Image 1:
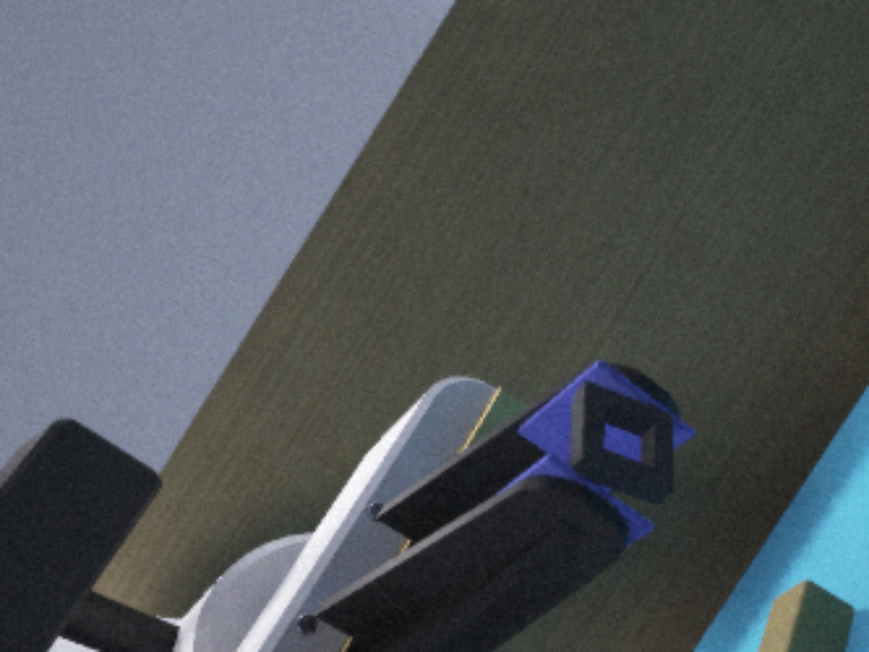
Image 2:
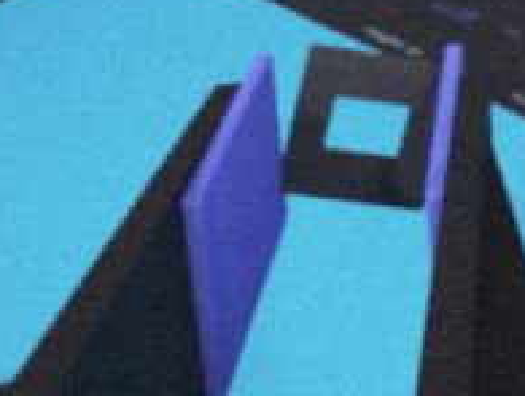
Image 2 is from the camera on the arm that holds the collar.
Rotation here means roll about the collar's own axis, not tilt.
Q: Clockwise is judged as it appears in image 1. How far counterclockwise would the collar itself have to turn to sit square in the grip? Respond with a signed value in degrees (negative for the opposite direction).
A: -18
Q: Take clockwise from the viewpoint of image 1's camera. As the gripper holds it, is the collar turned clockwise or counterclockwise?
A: Counterclockwise
